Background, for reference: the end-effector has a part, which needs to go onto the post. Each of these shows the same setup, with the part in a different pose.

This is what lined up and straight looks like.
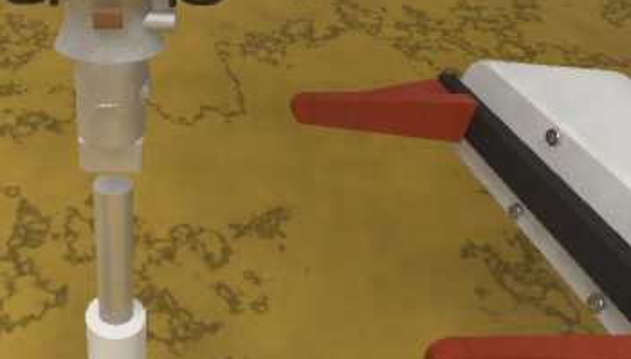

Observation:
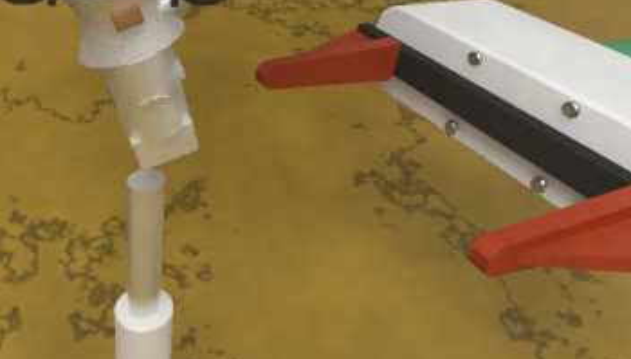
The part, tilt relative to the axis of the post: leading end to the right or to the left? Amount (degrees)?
Right, 14 degrees

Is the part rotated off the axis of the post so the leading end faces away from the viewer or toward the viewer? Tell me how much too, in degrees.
Away, 4 degrees

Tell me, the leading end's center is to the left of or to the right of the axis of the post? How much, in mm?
Right, 4.1 mm

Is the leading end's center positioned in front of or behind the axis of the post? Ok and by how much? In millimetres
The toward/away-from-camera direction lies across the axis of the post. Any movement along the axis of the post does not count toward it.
In front, 1.2 mm

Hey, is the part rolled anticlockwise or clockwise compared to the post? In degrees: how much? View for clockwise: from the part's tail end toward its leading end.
Clockwise, 3 degrees
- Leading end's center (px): (163, 144)
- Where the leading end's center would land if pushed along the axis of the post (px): (161, 183)

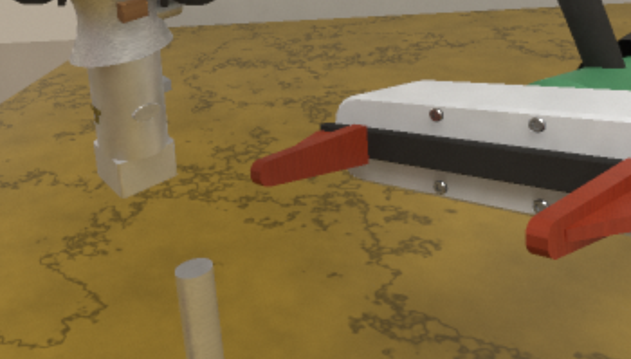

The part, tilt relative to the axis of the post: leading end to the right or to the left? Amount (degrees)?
Left, 2 degrees

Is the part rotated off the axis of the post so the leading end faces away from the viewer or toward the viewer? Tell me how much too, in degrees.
Away, 10 degrees

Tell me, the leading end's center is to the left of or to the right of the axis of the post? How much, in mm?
Left, 10.5 mm

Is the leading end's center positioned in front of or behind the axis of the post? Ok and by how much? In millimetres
In front, 3.1 mm

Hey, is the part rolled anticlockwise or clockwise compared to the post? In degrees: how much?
Clockwise, 1 degree
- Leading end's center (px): (137, 175)
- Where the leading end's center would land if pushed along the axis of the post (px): (152, 280)

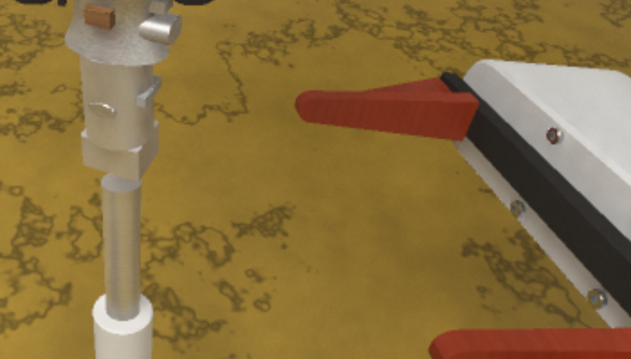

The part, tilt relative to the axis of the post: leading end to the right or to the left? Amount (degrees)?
Right, 1 degree

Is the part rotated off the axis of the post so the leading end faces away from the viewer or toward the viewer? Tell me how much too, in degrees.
Toward, 2 degrees

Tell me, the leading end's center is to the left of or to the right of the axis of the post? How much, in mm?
0.0 mm

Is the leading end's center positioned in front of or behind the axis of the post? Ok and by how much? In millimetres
In front, 3.5 mm

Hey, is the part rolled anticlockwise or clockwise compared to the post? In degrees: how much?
Clockwise, 25 degrees
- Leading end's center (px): (121, 158)
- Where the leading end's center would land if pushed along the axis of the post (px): (121, 191)

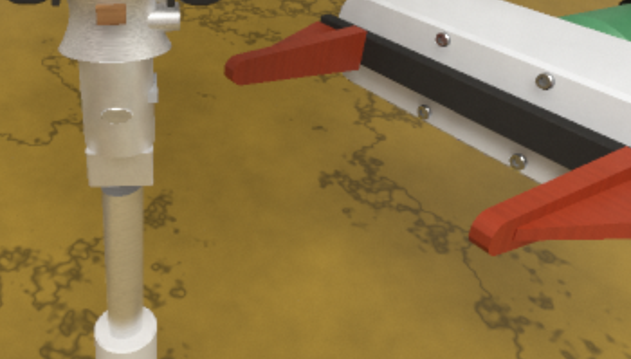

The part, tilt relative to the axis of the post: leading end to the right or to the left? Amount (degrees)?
Right, 1 degree

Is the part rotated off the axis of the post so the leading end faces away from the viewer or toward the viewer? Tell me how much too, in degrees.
Toward, 6 degrees

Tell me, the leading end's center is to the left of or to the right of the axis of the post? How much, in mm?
Left, 0.1 mm

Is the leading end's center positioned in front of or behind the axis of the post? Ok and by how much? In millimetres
Behind, 0.2 mm

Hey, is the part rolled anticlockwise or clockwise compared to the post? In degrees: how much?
Clockwise, 24 degrees
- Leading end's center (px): (121, 170)
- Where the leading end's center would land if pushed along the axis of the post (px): (122, 183)

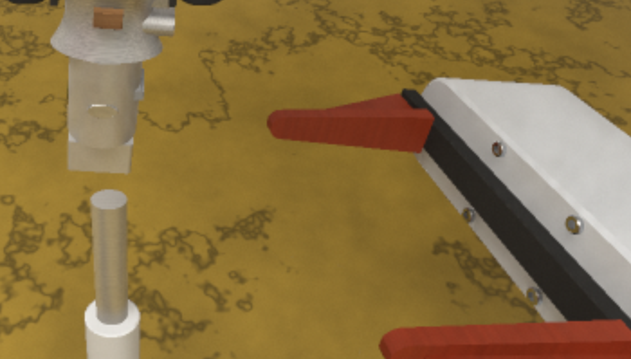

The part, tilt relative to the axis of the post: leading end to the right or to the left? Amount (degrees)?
Left, 4 degrees

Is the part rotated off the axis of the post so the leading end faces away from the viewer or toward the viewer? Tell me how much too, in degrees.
0 degrees

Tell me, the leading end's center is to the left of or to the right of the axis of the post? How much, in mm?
Left, 1.9 mm

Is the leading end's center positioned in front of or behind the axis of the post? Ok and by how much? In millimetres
In front, 12.2 mm

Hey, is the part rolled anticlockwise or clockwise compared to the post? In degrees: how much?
Clockwise, 1 degree
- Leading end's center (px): (100, 155)
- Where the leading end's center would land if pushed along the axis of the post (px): (103, 233)

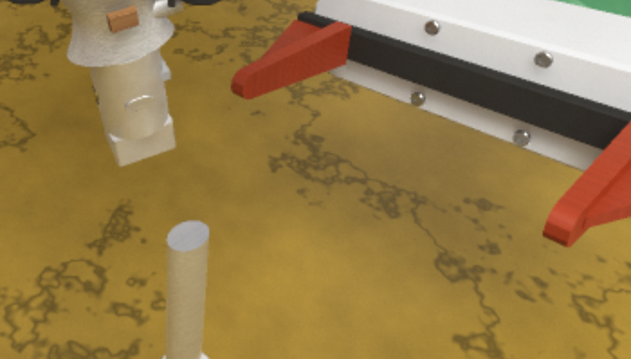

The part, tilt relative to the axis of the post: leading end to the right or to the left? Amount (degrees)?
Right, 6 degrees

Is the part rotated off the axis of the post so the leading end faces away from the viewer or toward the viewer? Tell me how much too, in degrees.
Away, 7 degrees

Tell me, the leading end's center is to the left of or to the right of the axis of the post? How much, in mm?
Left, 11.5 mm

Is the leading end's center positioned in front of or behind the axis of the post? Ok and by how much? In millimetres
Behind, 25.6 mm

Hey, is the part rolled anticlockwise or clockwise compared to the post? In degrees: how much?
Clockwise, 18 degrees
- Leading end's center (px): (140, 140)
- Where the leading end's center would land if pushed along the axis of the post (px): (140, 156)
